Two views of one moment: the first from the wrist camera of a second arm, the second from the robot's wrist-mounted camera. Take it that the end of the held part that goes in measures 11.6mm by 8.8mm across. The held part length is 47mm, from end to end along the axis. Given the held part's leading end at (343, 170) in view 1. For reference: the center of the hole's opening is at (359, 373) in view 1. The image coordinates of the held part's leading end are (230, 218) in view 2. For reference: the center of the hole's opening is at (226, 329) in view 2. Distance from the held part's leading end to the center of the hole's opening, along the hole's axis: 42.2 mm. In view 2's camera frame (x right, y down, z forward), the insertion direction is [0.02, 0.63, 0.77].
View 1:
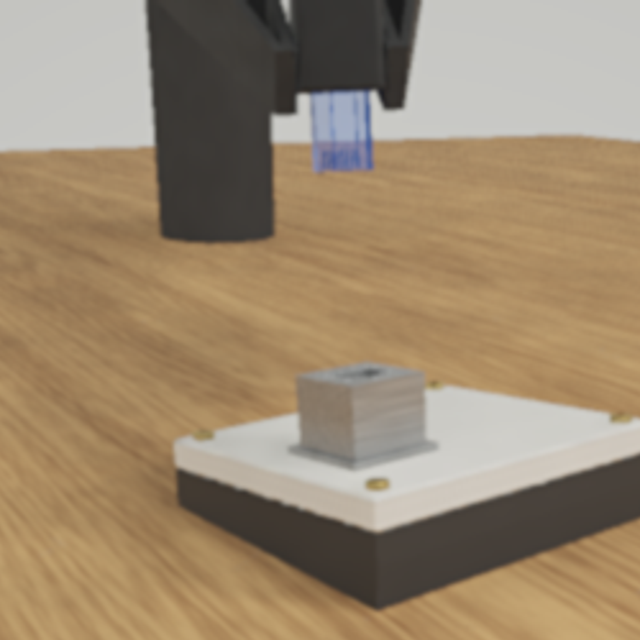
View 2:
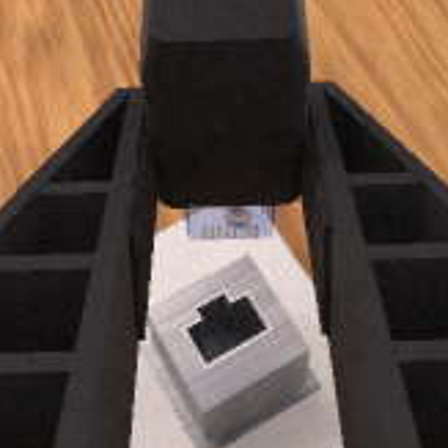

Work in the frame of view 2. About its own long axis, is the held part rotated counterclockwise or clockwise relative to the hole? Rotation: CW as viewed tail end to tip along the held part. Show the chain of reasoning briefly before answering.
Across its tip, its midline runs from (188, 219) to (272, 216)
Matched to the hole, that would run from (193, 238) to (265, 199)
So it's rolled about 29° clockwise
So: Clockwise
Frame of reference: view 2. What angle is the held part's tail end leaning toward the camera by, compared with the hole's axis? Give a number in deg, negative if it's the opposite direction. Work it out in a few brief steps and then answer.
Tip at (230, 218)
30 mm back along its center line: (226, 94)
If it were straight, that would be at (226, 94)
The difference has a component of 0.0 px away from the camera
At about 7.21 px/mm, that's 0.0 / 7.21 = 0.0 mm
Its tail end leans asin(0.0 / 30) = 0° that way
So: 0
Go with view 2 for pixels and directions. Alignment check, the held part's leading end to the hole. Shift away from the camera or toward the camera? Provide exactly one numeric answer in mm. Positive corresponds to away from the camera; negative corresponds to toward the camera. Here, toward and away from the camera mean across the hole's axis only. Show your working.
View 2: tip at (230, 218), hole at (226, 329)
View 1: tip at (343, 170), hole at (359, 373)
Let g be the gap along the axis, d the offset away from view 2's camera, and s the offset to the right in view 2
s ≈ 1.2 mm
In view 2 it looks 14.5 mm out along the axis: 0.37 g + 0.93 d - 0.01 s = 14.5
In view 1 it looks 41.6 mm out along the axis: 0.98 g - 0.17 d - 0.03 s = 41.6
Solving: g = 42.3 mm, d = -1.2 mm
So: 1.2
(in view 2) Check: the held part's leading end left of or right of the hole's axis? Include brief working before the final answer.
Tip at (230, 218), hole at (226, 329)
Gap along the axis ≈ 42.2 mm
Pushed straight in, it lands at (234, 334)
Its miss has a component of 7.0 px right
Scale that way ≈ 5.82 px/mm
Offset = 7.0 / 5.82 = 1.2 mm
So: Right
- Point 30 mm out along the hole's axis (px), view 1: (352, 231)
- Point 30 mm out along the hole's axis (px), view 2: (223, 251)
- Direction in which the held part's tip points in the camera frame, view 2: [0.02, 0.63, 0.77]
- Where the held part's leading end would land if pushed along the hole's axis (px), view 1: (353, 373)
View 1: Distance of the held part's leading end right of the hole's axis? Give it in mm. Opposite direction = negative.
-1.4
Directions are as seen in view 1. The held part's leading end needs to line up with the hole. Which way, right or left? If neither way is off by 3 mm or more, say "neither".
neither
